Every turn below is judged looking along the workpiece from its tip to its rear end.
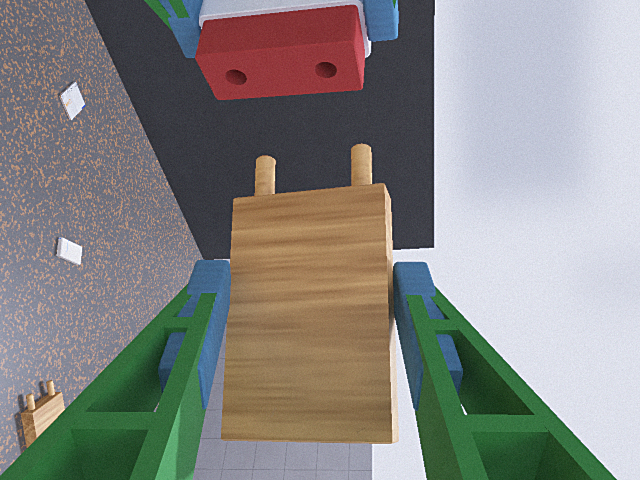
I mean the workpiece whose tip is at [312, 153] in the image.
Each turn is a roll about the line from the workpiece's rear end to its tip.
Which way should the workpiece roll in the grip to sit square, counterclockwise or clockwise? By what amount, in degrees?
16 degrees counterclockwise
